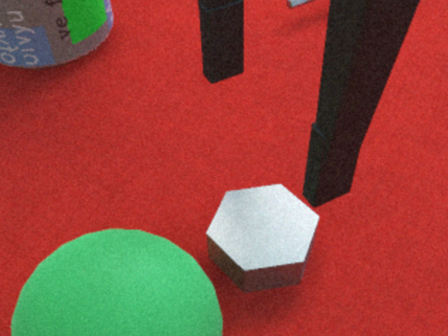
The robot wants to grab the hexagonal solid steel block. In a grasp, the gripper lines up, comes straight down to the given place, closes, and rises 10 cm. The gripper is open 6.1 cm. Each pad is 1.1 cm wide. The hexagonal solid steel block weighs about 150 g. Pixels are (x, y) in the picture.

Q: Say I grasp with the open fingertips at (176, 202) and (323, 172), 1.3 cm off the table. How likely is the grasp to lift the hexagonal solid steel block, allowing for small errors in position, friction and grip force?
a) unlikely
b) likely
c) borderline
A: c
